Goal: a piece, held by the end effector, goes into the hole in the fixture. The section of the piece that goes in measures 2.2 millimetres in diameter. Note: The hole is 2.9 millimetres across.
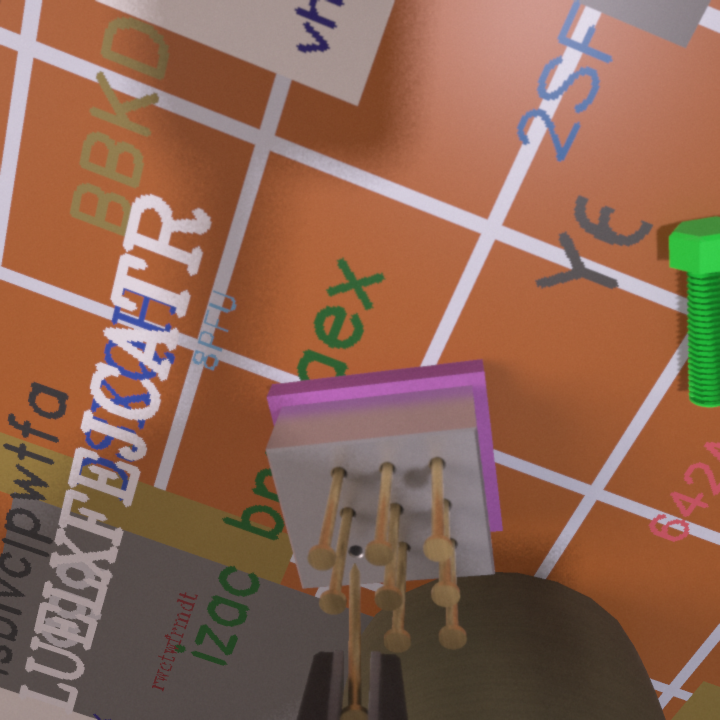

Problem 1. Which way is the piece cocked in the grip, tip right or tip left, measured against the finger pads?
Left
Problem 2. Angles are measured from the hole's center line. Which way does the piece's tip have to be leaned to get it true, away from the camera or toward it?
Toward
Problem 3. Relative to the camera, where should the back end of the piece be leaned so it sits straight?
Away from the camera
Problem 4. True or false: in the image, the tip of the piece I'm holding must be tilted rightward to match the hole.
True
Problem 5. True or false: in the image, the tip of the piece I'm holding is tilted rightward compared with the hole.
False
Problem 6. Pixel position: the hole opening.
[356, 551]
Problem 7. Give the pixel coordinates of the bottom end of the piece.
[354, 563]
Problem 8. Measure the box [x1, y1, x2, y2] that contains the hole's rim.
[349, 546, 362, 557]
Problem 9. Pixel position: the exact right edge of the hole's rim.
[362, 552]
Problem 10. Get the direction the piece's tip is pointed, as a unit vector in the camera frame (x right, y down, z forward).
[-0.01, -0.38, 0.92]
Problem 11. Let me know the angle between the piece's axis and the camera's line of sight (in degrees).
38
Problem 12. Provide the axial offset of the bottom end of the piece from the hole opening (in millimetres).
3.9
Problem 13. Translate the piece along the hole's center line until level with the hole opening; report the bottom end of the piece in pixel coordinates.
[356, 551]
